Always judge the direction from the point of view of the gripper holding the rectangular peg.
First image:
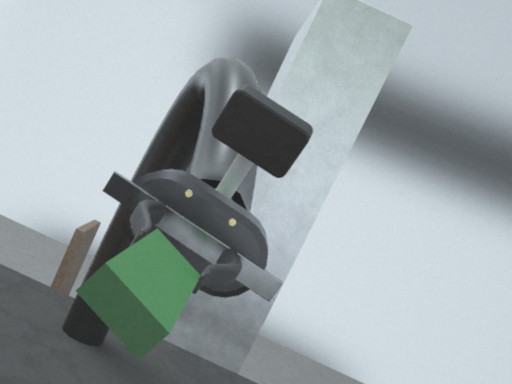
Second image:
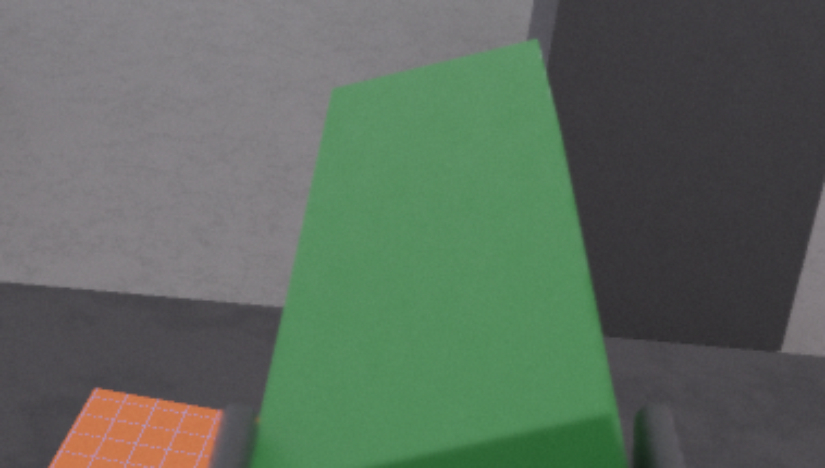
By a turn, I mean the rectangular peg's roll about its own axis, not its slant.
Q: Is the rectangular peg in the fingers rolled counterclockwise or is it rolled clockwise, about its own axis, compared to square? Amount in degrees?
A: 14° counterclockwise
